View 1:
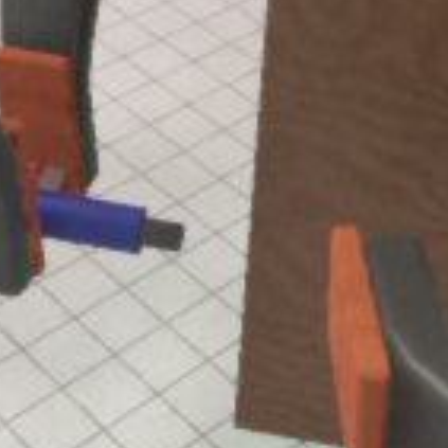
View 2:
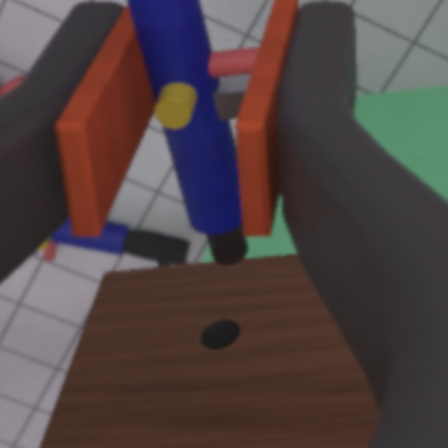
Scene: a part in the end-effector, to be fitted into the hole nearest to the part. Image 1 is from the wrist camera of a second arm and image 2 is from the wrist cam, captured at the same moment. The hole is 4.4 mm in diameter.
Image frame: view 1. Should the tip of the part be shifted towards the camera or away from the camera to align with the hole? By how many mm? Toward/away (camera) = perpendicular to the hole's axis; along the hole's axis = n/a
towards, 2.5 mm
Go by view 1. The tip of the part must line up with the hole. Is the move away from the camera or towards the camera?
towards
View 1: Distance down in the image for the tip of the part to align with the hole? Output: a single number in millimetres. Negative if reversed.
2.5
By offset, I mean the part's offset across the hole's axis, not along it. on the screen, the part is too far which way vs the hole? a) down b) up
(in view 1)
b
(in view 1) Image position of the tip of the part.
(182, 238)
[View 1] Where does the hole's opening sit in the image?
(261, 270)
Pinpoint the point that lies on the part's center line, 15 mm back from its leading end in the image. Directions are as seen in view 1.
(74, 219)
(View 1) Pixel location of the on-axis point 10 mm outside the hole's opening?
(187, 258)
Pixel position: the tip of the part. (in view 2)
(230, 252)
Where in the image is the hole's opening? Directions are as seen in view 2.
(220, 334)
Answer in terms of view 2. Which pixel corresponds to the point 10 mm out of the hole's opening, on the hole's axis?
(201, 266)
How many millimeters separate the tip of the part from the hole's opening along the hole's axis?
11.5 mm
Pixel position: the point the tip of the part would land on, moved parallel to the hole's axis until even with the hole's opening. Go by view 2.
(251, 331)
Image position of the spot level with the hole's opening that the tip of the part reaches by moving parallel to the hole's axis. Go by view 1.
(266, 252)
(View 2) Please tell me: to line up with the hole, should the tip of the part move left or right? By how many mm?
left, 3.3 mm
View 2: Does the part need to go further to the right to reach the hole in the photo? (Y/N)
N
